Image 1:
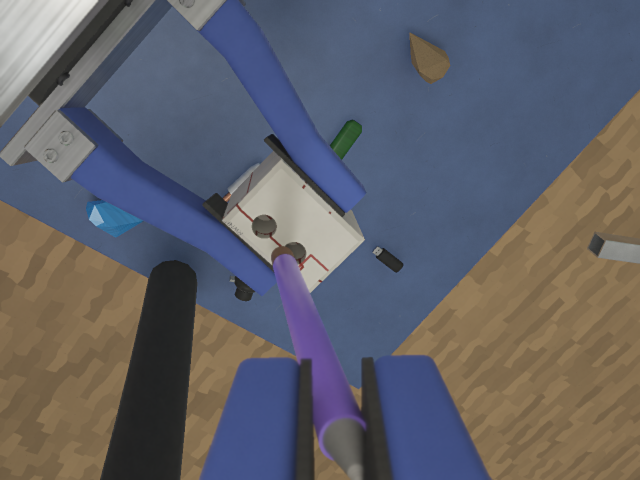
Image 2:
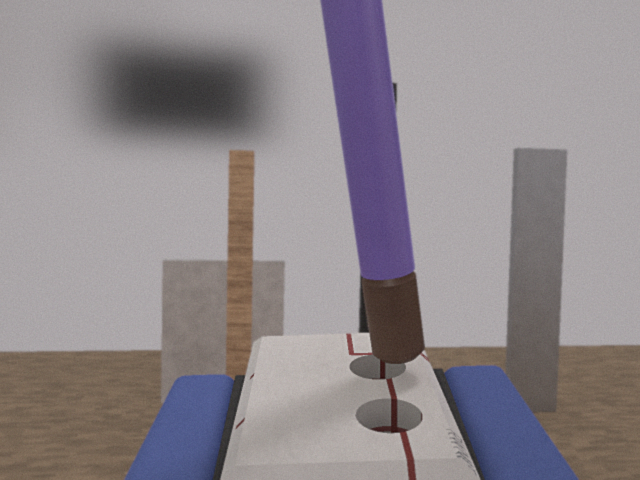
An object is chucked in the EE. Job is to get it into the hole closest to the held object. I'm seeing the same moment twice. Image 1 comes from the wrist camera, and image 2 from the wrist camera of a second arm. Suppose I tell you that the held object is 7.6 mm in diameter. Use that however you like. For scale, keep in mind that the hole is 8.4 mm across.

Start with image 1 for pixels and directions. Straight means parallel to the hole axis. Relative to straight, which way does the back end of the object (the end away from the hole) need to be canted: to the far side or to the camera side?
Far side
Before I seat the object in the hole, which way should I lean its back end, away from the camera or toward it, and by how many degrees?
Away from the camera, by 6 degrees.
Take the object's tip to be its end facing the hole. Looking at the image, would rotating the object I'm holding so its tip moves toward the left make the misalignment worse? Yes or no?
Yes
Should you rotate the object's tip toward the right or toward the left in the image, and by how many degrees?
Toward the right, 5°
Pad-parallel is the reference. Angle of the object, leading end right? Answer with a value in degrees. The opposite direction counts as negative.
-8
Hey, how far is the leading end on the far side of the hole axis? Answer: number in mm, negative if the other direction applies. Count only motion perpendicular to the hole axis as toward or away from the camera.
0
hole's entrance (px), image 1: (294, 253)
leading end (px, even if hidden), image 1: (281, 256)
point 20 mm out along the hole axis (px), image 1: (295, 274)
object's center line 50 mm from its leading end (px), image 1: (297, 301)
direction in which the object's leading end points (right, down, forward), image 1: [-0.14, -0.20, 0.97]
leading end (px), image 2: (399, 354)
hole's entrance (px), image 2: (377, 366)
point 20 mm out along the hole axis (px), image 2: (376, 235)
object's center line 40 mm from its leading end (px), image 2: (360, 67)
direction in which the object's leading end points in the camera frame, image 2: [0.16, 0.96, 0.25]
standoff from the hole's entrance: 3 mm
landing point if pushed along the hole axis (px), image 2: (399, 375)
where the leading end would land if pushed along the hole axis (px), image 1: (281, 253)
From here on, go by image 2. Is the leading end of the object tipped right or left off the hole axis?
right
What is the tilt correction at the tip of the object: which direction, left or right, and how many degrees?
Left, 7°
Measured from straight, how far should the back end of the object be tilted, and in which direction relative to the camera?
2°, away from the camera
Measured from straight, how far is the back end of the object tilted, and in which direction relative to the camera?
2°, toward the camera
